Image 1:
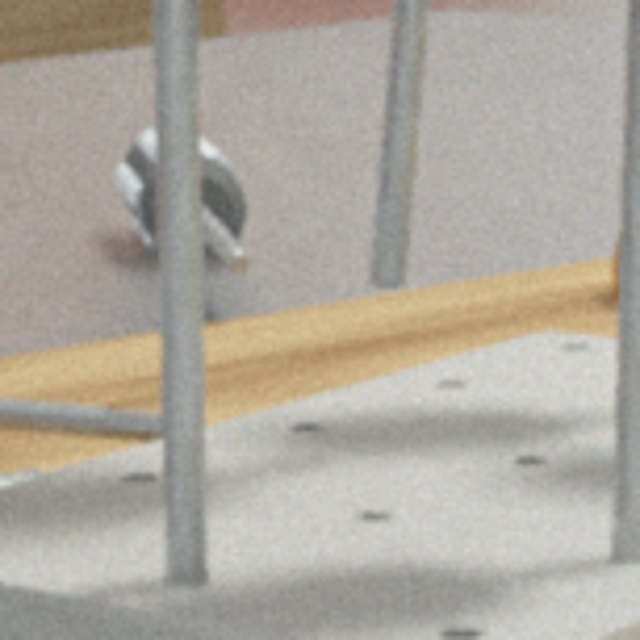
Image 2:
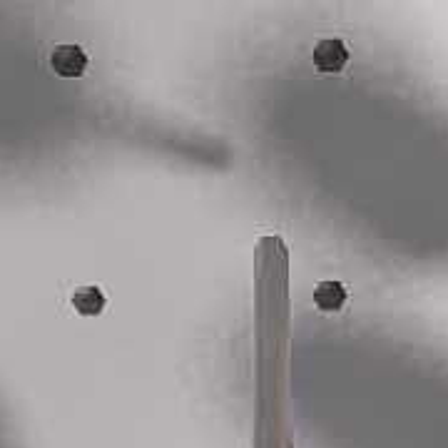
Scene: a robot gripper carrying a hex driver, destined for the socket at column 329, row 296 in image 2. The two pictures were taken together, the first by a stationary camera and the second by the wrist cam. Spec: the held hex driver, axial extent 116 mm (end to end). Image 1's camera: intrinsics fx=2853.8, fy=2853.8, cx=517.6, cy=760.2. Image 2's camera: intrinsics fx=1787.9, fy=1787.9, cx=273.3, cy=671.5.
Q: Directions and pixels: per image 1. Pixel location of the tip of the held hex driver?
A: (387, 285)

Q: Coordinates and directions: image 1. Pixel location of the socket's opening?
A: (529, 460)

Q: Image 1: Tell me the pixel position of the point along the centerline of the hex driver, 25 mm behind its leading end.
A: (406, 71)

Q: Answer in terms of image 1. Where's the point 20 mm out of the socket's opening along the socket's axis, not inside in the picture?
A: (532, 293)

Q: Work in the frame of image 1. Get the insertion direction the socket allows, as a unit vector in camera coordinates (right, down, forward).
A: [-0.02, 0.95, 0.32]

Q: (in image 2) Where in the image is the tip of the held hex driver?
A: (271, 248)

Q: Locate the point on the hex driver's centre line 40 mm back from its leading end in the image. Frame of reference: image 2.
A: (272, 424)

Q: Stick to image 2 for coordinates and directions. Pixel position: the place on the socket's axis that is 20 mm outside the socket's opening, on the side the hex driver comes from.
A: (335, 357)

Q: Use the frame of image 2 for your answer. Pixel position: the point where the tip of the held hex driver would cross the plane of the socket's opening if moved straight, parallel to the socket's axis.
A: (269, 191)

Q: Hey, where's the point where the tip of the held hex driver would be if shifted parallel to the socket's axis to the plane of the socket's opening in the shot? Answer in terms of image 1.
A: (387, 456)

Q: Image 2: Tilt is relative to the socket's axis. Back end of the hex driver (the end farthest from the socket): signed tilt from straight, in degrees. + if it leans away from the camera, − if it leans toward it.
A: 6°

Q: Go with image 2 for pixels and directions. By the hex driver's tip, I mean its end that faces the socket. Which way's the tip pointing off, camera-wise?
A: Toward the camera.

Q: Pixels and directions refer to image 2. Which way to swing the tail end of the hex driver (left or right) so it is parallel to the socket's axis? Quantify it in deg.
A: Right, 1 degree

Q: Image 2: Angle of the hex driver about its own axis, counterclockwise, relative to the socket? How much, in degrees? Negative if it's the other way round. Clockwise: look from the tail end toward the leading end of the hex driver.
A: 0

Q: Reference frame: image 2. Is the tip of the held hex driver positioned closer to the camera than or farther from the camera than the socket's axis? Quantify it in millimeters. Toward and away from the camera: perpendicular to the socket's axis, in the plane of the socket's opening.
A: Closer, 16 mm

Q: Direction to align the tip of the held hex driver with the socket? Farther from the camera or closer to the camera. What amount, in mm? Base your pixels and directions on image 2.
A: Farther, 16 mm

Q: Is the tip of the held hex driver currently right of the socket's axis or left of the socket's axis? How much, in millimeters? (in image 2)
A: Left, 7 mm

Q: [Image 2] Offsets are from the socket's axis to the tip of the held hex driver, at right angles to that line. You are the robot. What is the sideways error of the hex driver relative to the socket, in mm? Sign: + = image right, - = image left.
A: -7 mm
